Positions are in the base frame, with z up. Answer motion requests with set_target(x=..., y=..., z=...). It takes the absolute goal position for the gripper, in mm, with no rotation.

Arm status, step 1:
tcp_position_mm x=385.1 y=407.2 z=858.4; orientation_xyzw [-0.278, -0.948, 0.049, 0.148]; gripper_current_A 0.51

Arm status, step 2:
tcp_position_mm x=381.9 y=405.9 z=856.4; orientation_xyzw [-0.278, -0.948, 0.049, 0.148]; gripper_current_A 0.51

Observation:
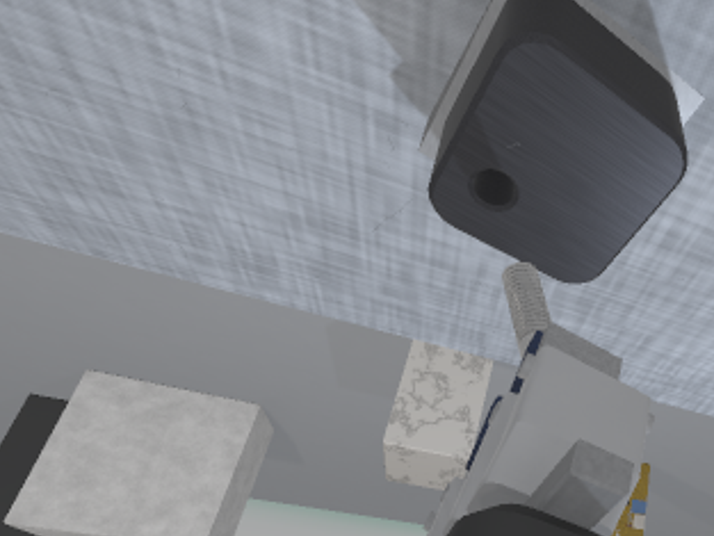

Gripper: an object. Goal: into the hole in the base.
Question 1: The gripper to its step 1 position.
set_target(x=385.1, y=407.2, z=858.4)

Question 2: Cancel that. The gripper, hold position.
set_target(x=381.9, y=405.9, z=856.4)
